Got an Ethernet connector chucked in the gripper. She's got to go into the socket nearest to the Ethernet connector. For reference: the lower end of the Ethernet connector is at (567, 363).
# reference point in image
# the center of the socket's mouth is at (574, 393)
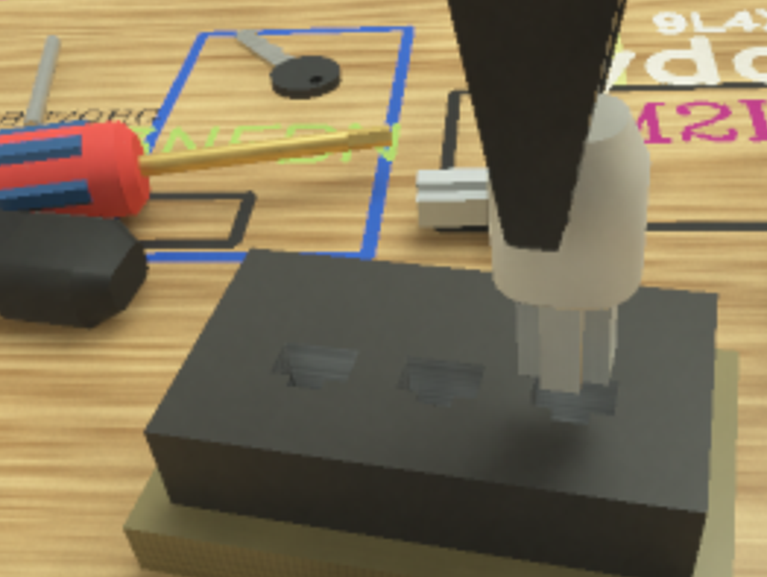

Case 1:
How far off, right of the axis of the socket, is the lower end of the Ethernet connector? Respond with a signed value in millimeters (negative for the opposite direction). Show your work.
Tip at (567, 363), socket at (574, 393)
Gap along the axis ≈ 10.1 mm
Pushed straight in, it lands at (564, 416)
Its miss has a component of 8.5 px left
Scale that way ≈ 7.21 px/mm
Offset = 8.5 / 7.21 = 1.2 mm
=> -1.2

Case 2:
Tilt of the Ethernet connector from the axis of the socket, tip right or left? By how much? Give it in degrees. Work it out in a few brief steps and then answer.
Tip at (567, 363)
20 mm back along its center line: (567, 239)
If it were straight, that would be at (574, 240)
The difference has a component of 6.6 px left
At about 8.61 px/mm, that's 6.6 / 8.61 = 0.8 mm
Its top leans asin(0.8 / 20) = 2° that way, so its tip points right
=> right, 2°

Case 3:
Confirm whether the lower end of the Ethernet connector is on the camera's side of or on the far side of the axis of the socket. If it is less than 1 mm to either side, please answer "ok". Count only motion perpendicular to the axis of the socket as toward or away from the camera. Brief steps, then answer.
Tip at (567, 363), socket at (574, 393)
Gap along the axis ≈ 10.1 mm
Pushed straight in, it lands at (564, 416)
Its miss has a component of 23.6 px towards the camera
Scale that way ≈ 5.12 px/mm
Offset = 23.6 / 5.12 = 4.6 mm
=> camera's side
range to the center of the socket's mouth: 14.2 cm
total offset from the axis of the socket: 4.8 mm
